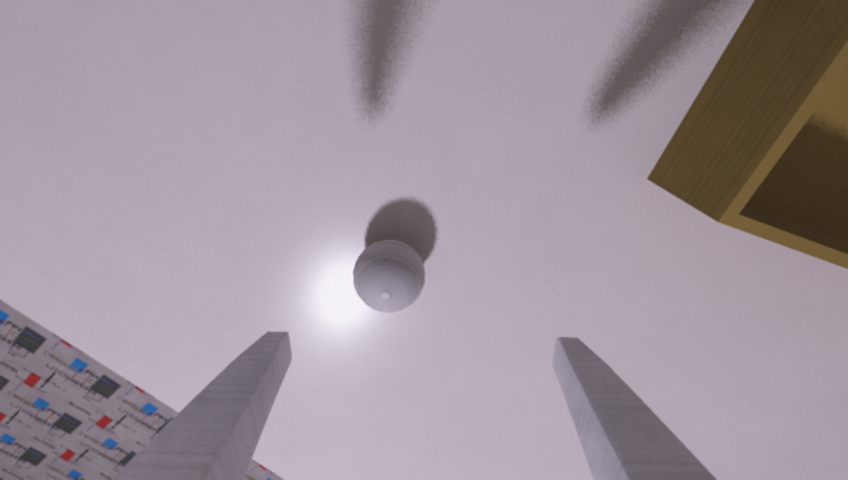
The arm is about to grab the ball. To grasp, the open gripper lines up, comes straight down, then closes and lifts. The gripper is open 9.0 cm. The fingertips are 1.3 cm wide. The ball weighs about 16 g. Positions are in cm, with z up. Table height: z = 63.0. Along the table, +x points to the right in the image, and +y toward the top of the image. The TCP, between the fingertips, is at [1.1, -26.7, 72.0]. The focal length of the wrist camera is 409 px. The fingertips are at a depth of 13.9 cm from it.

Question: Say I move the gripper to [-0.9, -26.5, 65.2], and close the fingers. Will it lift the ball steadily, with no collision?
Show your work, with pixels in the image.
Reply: Open fingertips: [292, 248] and [475, 252]
Their height above the table: 2.2 cm
Way in: clear.
The fingers overlap it by 1.1 cm from their tips.
They meet a corner or a slope.
That's too steep for friction to hold.
Answer: No

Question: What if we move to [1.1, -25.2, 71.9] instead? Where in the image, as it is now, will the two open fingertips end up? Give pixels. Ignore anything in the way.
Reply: [285, 304] and [559, 310]

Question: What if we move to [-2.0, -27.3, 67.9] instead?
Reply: [251, 294] and [456, 298]

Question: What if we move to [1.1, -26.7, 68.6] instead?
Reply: [315, 290] and [532, 295]

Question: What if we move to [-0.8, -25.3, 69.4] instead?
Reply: [256, 269] and [490, 274]
